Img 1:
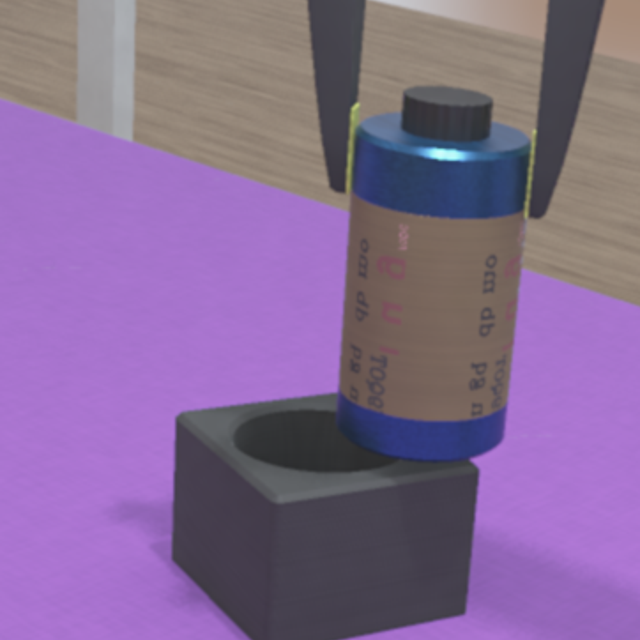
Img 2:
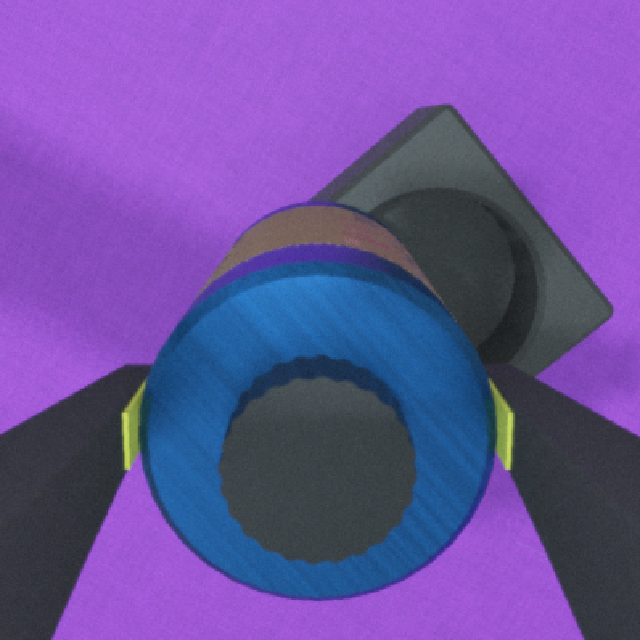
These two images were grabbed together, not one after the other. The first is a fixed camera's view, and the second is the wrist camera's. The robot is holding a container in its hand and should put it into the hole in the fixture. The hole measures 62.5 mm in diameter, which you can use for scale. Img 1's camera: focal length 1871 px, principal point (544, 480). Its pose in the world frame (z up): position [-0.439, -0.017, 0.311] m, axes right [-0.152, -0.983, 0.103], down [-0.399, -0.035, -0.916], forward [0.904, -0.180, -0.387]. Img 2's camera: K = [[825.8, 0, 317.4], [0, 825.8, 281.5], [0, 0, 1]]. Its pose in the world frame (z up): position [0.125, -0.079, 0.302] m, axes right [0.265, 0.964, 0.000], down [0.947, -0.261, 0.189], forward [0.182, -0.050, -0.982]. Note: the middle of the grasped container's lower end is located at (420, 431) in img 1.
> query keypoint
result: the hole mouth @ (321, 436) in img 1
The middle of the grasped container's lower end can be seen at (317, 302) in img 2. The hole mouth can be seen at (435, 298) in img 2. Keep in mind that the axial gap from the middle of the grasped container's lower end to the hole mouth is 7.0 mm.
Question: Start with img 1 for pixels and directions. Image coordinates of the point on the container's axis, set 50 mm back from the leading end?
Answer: (431, 297)
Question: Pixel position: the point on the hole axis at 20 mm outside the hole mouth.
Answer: (324, 383)
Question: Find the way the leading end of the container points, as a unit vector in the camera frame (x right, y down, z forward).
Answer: [-0.10, 0.92, 0.39]
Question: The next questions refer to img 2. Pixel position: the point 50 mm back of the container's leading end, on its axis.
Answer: (317, 348)
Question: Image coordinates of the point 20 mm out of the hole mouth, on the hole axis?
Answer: (446, 313)
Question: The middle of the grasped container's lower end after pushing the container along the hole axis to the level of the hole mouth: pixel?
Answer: (317, 297)
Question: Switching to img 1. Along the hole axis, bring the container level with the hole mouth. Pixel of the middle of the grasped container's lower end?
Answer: (418, 450)
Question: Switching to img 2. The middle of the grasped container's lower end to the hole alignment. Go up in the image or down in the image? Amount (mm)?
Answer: down, 0.1 mm
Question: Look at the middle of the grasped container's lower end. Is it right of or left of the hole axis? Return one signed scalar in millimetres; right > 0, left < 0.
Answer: -35.5
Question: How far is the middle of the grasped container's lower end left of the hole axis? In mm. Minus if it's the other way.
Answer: 35.5
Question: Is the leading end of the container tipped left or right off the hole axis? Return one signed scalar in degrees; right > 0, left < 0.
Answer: 0
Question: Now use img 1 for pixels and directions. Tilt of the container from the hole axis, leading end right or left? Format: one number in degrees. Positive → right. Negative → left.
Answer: 0
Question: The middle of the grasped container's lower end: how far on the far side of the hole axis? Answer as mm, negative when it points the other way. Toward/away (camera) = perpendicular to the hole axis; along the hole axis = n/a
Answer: -6.3
